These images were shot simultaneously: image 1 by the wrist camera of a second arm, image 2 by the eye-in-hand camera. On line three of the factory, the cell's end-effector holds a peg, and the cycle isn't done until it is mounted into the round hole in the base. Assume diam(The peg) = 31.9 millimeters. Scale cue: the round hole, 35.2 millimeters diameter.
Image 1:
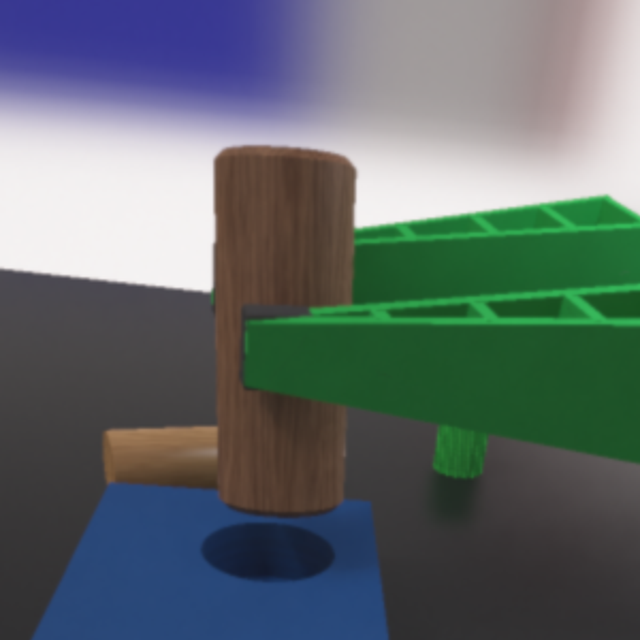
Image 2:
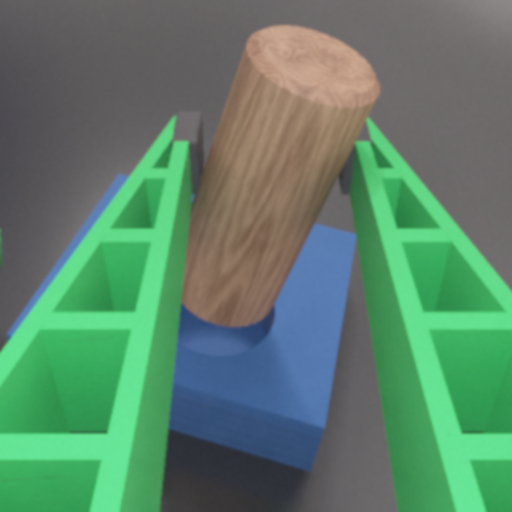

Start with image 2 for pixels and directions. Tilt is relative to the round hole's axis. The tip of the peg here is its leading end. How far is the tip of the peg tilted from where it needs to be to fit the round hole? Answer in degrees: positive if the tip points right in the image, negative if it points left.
-11°

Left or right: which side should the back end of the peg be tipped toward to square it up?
Left

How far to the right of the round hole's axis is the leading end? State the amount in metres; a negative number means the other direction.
0.000

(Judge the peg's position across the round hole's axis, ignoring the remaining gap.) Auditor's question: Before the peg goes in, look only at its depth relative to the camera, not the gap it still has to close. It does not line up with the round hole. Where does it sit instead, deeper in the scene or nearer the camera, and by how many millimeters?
Nearer the camera, 3 mm

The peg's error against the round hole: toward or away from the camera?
Toward
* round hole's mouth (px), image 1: [268, 550]
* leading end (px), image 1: [281, 504]
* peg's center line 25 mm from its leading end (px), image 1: [282, 403]
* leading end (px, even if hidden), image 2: [221, 285]
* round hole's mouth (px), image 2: [217, 306]
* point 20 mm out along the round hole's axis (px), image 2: [223, 260]
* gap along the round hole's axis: 0.013 m
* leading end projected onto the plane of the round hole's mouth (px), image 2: [217, 314]
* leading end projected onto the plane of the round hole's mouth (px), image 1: [278, 549]

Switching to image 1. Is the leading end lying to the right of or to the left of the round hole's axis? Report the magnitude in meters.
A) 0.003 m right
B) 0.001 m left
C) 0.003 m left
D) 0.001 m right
A

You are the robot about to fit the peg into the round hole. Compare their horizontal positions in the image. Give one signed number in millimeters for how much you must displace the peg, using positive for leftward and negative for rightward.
+3 mm
